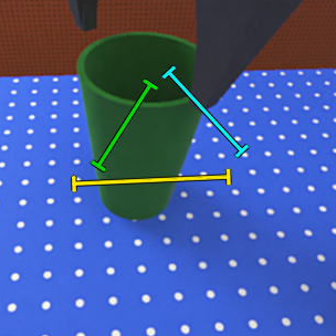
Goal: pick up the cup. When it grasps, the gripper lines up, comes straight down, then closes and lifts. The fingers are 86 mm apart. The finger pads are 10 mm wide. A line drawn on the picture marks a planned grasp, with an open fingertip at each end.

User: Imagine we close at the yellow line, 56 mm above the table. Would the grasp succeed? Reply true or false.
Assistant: false
